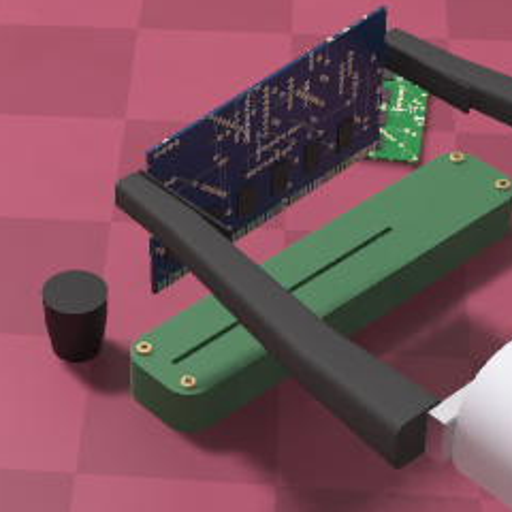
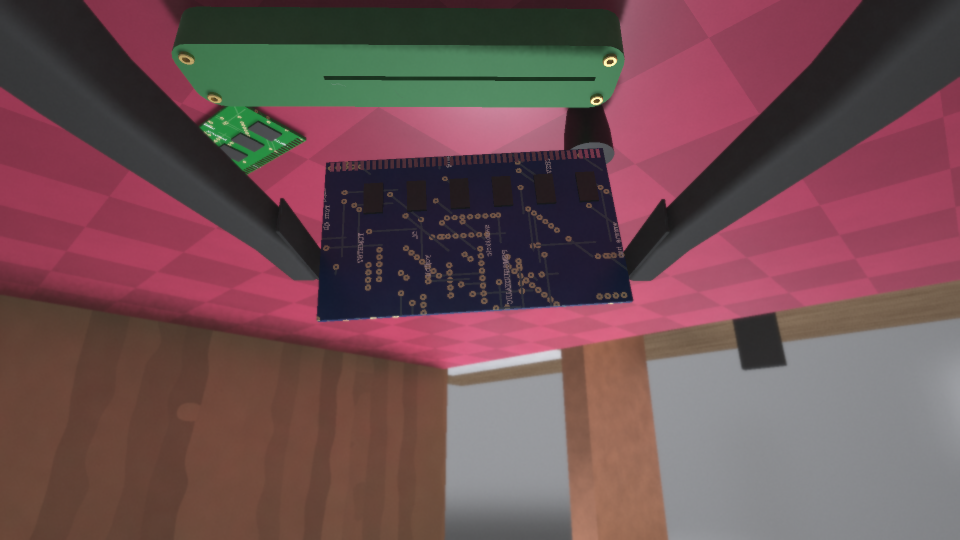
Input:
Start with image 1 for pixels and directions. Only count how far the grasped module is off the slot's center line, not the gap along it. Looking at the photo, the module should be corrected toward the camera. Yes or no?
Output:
Yes

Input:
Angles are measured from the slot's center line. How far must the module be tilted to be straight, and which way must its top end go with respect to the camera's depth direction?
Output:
4 degrees, top end away from the camera

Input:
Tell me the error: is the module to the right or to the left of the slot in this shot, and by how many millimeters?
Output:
To the left, 6 millimeters

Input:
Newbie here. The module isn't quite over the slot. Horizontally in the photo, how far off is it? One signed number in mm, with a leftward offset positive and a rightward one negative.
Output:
+6 mm

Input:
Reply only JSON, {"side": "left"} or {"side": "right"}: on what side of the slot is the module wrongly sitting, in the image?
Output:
{"side": "left"}
